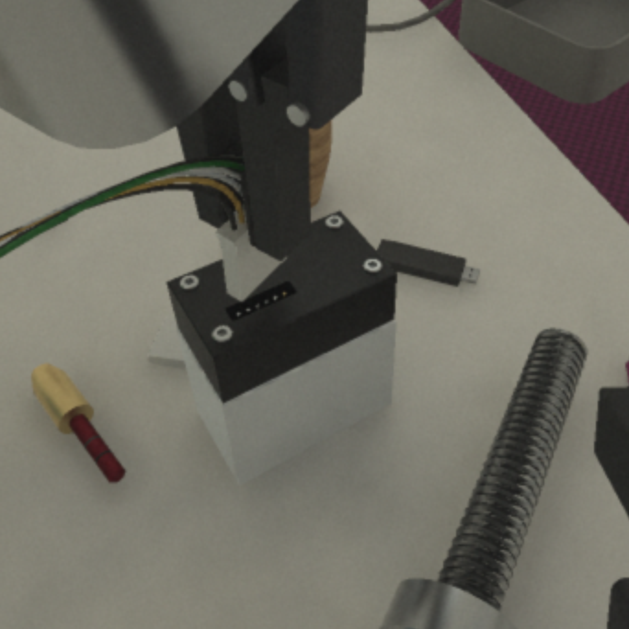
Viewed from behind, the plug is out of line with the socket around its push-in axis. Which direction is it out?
Counterclockwise
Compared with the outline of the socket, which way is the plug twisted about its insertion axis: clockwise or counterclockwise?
It's twisted counterclockwise.
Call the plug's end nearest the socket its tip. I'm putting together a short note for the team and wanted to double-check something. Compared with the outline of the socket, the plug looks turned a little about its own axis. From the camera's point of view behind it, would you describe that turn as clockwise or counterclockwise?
Counterclockwise
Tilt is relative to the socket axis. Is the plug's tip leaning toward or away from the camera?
It's leaning away from the camera.
